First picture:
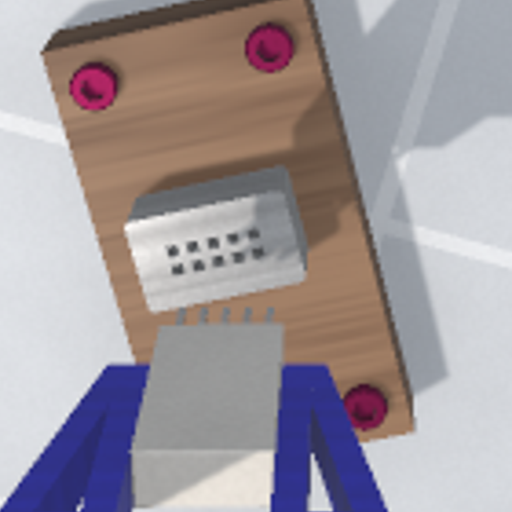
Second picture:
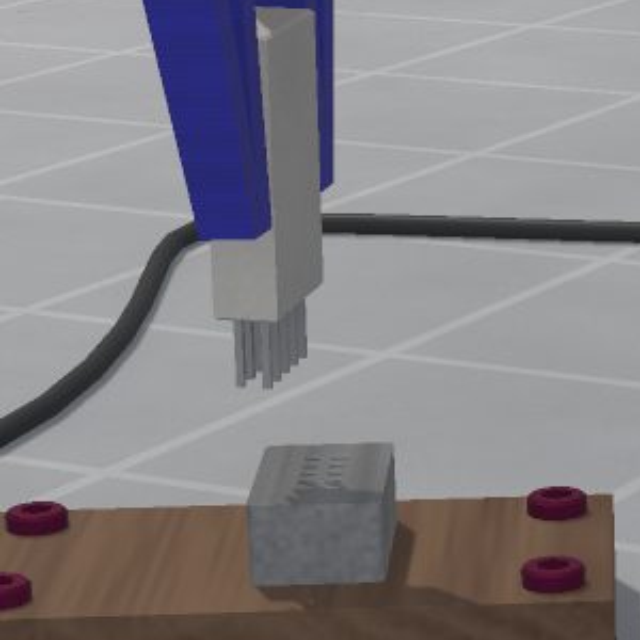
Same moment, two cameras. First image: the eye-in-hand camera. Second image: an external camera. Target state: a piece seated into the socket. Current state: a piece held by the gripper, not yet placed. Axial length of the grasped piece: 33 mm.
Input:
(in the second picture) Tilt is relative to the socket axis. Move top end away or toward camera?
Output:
away
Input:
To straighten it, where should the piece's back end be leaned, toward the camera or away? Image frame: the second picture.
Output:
It should be leaned away from the camera.
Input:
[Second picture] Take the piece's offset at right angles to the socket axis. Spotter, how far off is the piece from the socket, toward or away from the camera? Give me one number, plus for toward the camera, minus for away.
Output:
+0.9 mm
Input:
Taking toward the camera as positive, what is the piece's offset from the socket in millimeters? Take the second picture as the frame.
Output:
0.9 mm
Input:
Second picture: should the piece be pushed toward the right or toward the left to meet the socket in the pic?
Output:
toward the right
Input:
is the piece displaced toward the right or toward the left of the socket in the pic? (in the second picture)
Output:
toward the left
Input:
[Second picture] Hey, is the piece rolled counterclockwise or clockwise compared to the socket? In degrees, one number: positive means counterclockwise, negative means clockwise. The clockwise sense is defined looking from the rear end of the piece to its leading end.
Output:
-13
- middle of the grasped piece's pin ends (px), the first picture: x=226, y=320
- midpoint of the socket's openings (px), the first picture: x=215, y=252
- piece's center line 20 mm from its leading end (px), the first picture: x=213, y=409
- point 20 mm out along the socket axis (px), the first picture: x=197, y=333
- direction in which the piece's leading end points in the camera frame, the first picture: [0.00, -0.24, 0.97]
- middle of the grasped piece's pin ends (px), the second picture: x=272, y=371
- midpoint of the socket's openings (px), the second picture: x=321, y=473
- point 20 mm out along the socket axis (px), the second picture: x=310, y=267
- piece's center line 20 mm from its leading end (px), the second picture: x=264, y=162
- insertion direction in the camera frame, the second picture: [0.01, 0.96, 0.27]
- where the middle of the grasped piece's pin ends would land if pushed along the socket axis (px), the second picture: x=278, y=478
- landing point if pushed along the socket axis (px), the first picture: x=234, y=279
